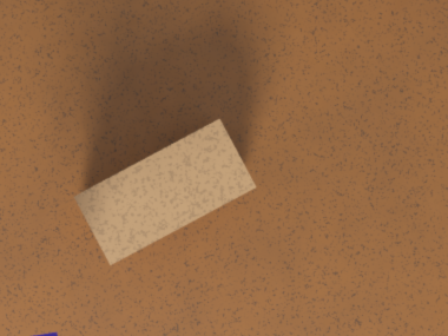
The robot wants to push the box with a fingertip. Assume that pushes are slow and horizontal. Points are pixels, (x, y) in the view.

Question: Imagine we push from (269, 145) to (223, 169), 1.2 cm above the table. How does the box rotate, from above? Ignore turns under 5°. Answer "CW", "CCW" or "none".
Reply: none
